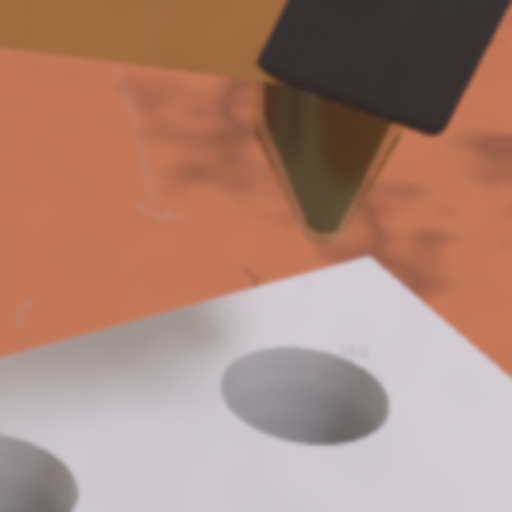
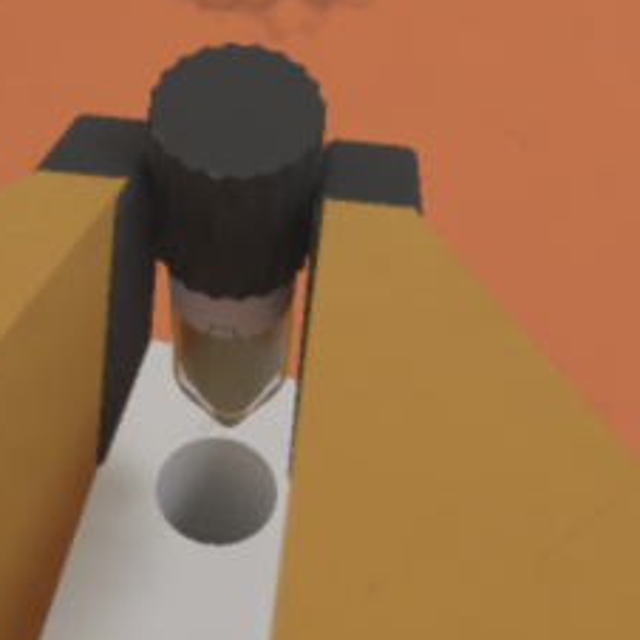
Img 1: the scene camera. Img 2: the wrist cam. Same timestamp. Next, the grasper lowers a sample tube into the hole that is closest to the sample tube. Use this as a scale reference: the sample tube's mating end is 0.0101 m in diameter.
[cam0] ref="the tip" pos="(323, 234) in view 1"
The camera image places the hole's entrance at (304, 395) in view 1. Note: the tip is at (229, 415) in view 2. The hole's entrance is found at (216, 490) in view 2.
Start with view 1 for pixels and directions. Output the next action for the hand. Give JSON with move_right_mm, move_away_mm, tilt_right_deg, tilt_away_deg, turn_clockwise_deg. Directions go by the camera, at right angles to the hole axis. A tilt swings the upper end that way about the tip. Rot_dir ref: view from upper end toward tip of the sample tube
{"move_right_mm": 0.7, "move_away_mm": 0.6, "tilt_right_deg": 6, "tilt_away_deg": 0, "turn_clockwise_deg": 0}
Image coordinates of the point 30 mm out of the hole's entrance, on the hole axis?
(367, 39)
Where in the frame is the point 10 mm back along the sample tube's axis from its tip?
(328, 112)
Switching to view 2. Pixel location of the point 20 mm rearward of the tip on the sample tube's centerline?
(232, 288)
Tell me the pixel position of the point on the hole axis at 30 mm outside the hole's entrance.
(250, 299)
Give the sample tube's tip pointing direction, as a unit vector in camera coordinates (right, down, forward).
[-0.07, 0.68, 0.73]
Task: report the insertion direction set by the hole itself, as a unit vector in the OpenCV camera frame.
[-0.15, 0.72, 0.68]
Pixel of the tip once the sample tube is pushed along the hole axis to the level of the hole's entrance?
(214, 498)
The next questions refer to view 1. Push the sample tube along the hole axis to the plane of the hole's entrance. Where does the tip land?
(294, 398)
